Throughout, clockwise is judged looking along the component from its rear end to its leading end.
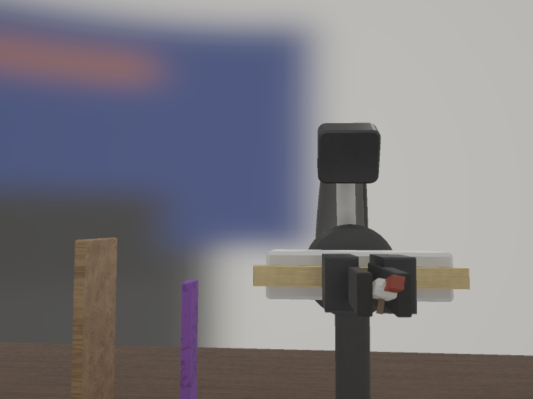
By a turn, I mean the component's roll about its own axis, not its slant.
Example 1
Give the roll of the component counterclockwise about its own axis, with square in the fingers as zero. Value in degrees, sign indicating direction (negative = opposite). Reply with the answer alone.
10
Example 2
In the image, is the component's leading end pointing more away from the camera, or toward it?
Toward
